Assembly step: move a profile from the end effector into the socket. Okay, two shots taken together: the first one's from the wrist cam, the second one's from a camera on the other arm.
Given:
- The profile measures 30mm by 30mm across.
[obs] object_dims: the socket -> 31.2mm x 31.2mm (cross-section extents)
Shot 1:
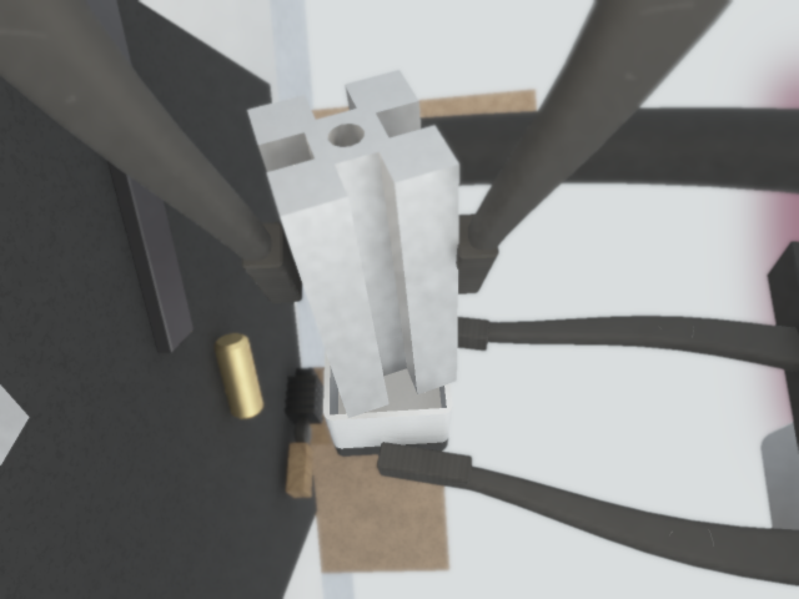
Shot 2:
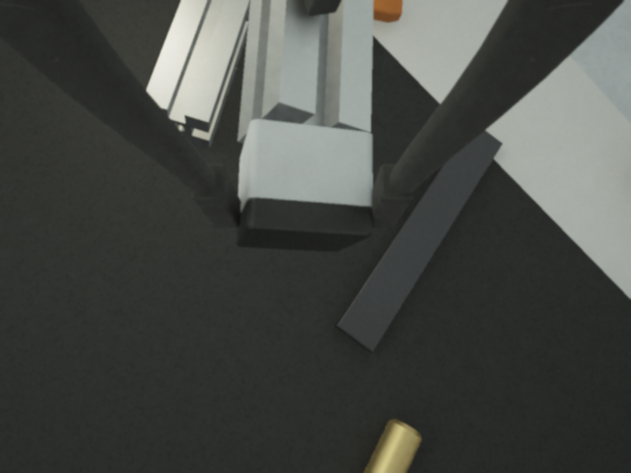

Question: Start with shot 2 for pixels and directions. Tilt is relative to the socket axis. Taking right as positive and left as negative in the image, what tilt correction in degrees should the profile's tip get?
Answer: 2°
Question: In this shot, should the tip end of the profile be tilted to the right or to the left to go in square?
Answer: It should be tilted to the right.
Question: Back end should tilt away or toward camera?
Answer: toward
